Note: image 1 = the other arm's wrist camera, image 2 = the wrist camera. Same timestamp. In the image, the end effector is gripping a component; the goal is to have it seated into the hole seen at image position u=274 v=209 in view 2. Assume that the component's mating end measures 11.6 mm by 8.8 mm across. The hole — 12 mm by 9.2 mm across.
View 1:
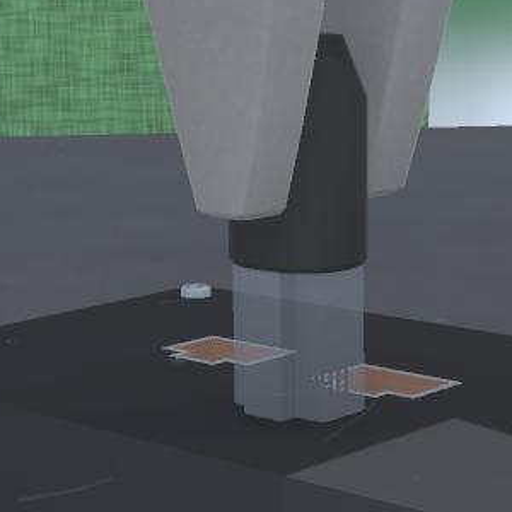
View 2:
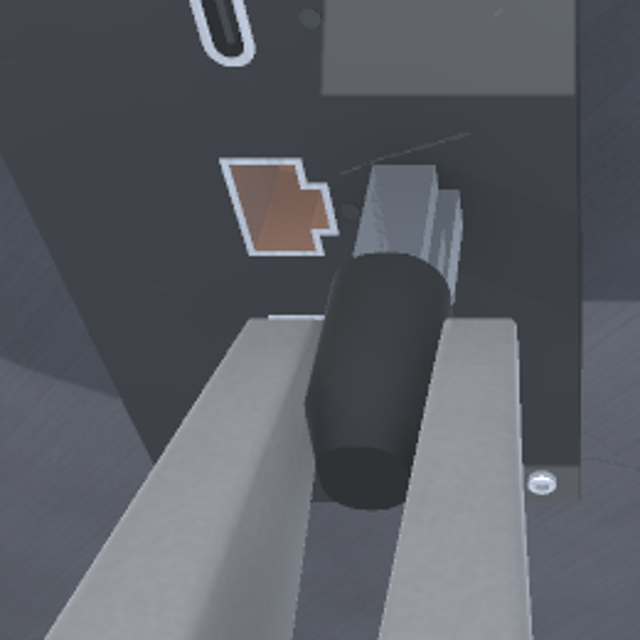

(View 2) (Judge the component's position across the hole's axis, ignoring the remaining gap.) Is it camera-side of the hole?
Yes.
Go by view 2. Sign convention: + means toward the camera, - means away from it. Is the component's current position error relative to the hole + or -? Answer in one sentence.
The error is +.
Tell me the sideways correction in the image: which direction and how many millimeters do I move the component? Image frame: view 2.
Left, 14 mm
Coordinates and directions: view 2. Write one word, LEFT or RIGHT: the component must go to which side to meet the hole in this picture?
LEFT
